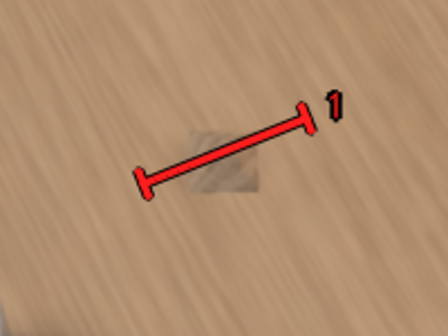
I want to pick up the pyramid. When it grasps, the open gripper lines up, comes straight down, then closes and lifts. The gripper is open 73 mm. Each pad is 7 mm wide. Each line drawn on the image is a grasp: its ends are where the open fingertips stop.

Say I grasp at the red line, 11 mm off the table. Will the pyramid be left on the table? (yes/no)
yes
